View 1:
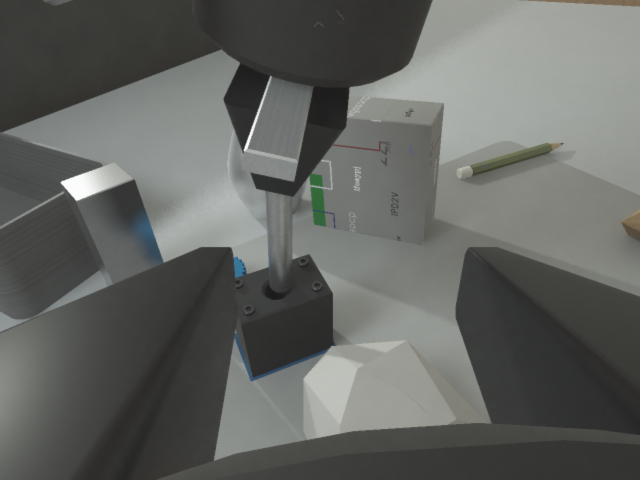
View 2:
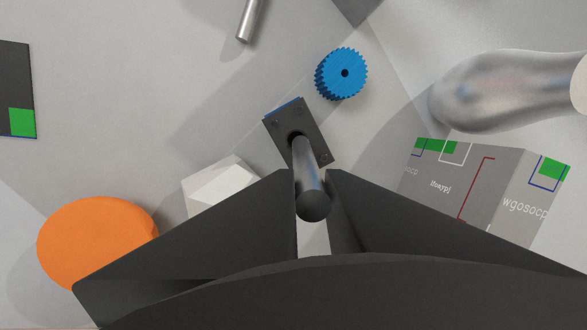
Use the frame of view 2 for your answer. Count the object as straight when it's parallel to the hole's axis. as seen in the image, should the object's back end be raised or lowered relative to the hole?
it should be raised.
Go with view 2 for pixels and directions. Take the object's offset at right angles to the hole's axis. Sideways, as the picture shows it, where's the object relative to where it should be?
Too far right
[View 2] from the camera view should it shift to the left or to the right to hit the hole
to the left
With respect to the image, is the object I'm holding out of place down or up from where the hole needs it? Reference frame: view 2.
down
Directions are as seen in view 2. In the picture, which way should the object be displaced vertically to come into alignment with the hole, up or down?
Up
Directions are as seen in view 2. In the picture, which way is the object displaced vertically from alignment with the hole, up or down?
Down
